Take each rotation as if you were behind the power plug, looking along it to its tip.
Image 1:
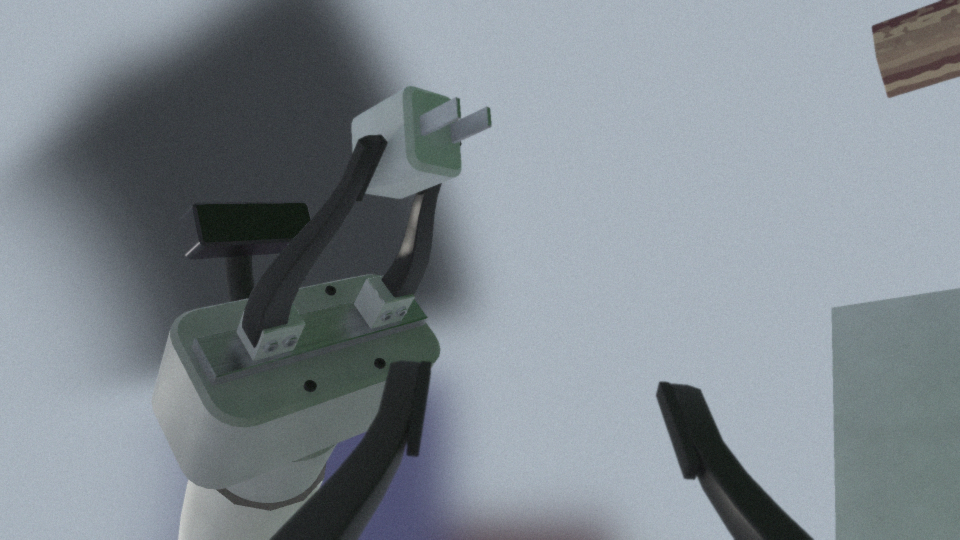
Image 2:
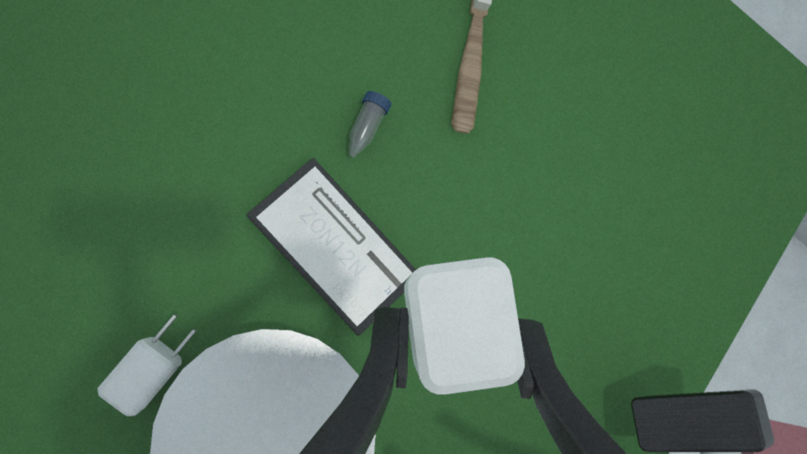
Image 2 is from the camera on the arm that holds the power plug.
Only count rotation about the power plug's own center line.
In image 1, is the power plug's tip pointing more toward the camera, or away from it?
toward
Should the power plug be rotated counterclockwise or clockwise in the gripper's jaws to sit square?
clockwise
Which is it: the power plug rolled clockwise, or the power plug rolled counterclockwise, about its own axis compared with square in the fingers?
counterclockwise
